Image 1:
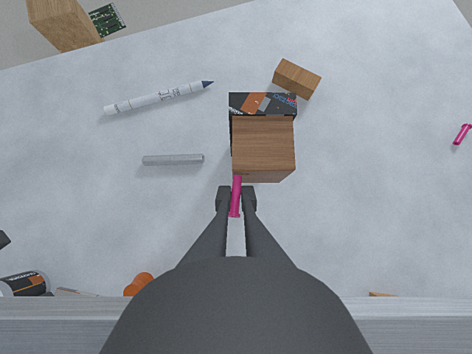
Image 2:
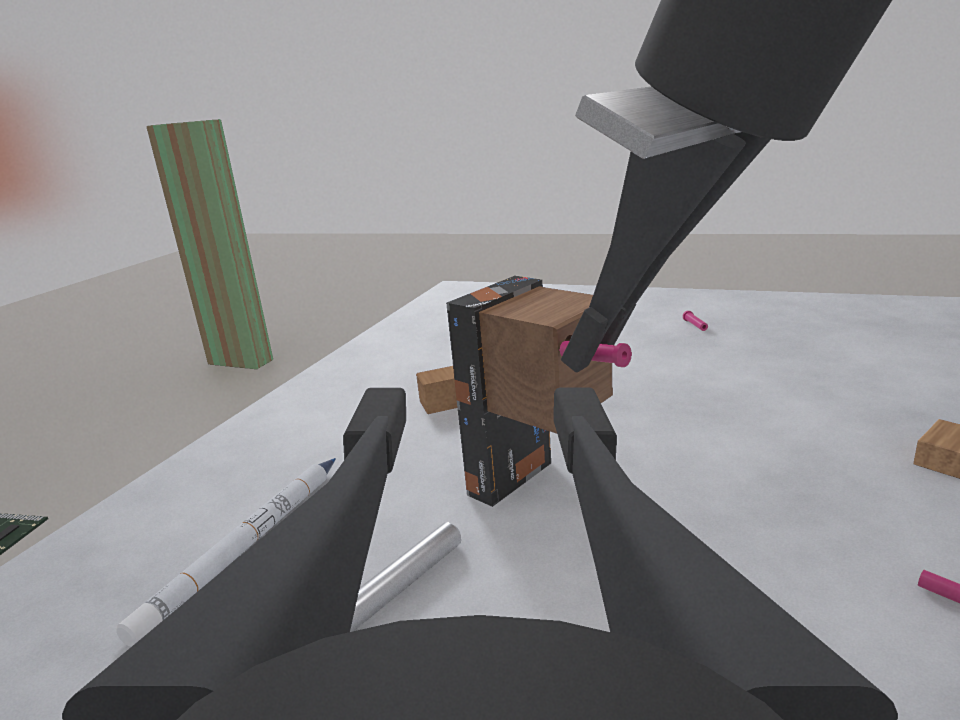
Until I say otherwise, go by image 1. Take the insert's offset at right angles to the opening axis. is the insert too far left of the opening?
yes
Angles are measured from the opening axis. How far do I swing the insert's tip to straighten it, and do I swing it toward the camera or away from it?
9°, toward the camera
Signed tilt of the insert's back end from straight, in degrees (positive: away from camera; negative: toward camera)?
-9°
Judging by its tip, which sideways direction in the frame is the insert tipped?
Right
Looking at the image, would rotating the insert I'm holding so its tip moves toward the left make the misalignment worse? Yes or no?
No
